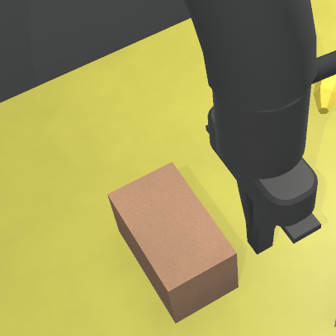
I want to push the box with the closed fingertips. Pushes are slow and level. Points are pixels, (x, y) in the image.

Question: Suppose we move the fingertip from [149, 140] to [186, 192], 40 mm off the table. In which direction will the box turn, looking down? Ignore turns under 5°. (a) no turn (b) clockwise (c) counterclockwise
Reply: b
